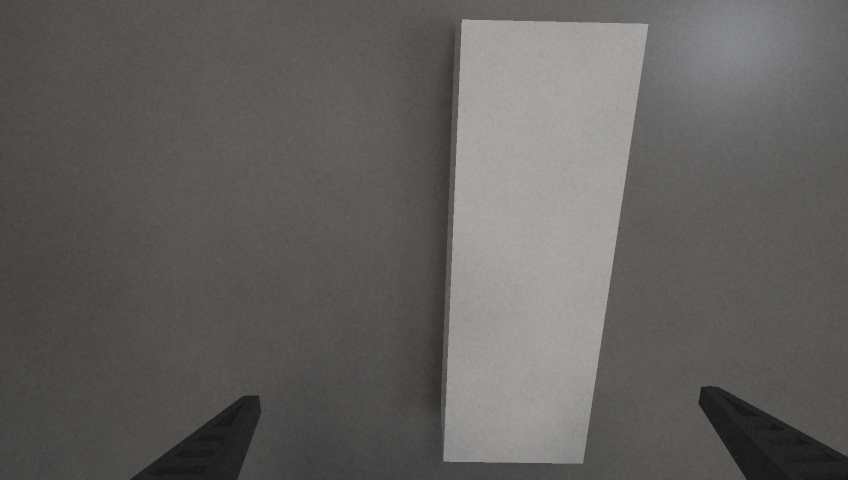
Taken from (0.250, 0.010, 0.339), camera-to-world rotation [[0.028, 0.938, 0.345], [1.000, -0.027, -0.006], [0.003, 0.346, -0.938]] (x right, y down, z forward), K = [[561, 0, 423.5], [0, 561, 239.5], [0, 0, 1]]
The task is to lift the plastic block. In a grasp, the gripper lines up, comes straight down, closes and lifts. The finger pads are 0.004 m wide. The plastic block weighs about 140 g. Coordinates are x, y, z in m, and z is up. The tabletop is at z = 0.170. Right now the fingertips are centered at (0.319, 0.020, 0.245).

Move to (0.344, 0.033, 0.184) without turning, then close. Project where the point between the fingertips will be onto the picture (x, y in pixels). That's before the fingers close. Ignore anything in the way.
(502, 348)

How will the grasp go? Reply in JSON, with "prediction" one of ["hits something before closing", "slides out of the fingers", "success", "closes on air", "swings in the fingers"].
{"prediction": "success"}
